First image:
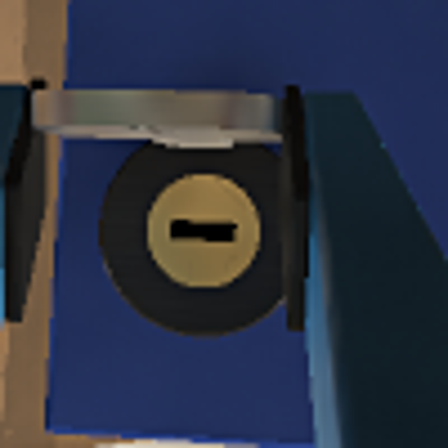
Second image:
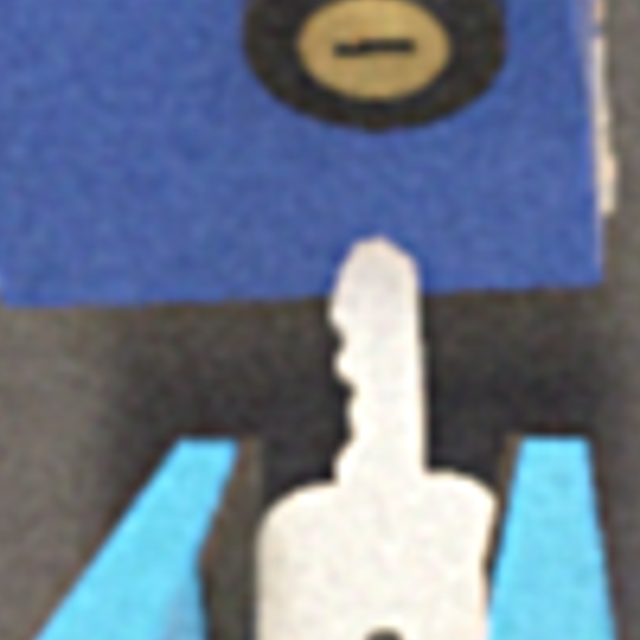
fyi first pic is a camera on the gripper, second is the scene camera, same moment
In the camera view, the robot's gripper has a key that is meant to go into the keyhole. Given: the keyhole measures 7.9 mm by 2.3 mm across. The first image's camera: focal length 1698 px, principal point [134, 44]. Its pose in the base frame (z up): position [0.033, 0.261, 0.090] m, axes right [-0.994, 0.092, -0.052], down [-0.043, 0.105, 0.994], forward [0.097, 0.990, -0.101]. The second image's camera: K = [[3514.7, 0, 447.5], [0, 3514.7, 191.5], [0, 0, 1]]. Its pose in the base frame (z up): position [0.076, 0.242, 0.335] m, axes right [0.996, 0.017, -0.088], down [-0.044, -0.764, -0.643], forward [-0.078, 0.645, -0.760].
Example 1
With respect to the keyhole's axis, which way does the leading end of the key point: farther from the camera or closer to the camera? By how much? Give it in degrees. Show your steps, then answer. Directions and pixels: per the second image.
If it were straight, the key would be seen about 51° from end-on
It's seen about 50° from end-on
Its back end leans 51 - 50 = 1° closer to the camera, so its leading end points farther from the camera
So: Farther, 1 degree
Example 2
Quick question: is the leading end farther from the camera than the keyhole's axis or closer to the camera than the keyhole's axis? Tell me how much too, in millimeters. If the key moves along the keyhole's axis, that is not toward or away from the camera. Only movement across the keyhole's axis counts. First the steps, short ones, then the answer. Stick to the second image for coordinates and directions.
Leading end at [372, 249], keyhole at [373, 47]
Gap along the axis ≈ 16.2 mm
Pushed straight in, it lands at [377, 119]
Its miss has a component of 72.4 px farther from the camera
Scale that way ≈ 6.95 px/mm
Offset = 72.4 / 6.95 = 10.4 mm
So: Farther, 10.4 mm
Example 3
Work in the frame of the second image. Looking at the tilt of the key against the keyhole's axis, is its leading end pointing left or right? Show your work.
Leading end at [372, 249]
30 mm back along its center line: [380, 509]
If it were straight, that would be at [361, 511]
The difference has a component of 18.8 px right
At about 11.28 px/mm, that's 18.8 / 11.28 = 1.7 mm
Its back end leans asin(1.7 / 30) = 3° that way, so its leading end points left
So: Left
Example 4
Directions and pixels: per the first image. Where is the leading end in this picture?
[207, 138]
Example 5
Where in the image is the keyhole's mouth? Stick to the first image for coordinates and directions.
[203, 231]
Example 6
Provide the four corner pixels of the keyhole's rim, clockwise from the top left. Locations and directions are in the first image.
[171, 219], [236, 223], [235, 242], [170, 239]
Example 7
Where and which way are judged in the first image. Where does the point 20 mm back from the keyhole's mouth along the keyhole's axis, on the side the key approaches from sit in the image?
[194, 231]
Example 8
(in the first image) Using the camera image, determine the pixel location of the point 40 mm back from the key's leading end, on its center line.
[159, 115]
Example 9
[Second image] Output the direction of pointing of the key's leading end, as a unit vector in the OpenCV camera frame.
[-0.04, -0.76, 0.65]
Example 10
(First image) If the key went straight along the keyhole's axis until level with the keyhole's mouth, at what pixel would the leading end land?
[213, 145]
